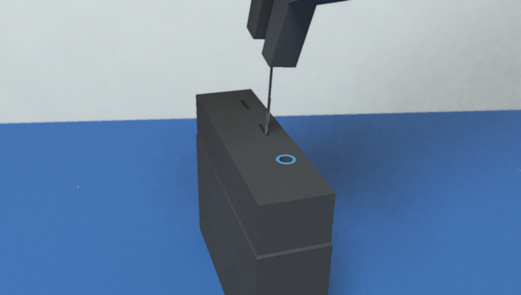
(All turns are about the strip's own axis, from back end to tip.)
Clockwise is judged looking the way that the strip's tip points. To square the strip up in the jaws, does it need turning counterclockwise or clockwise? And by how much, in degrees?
23 deg counterclockwise
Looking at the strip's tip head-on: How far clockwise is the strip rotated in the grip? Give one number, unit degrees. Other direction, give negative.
-23
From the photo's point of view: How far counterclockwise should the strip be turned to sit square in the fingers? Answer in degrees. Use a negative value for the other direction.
23
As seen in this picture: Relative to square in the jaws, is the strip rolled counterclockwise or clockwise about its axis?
clockwise
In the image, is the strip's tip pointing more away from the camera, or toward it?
away
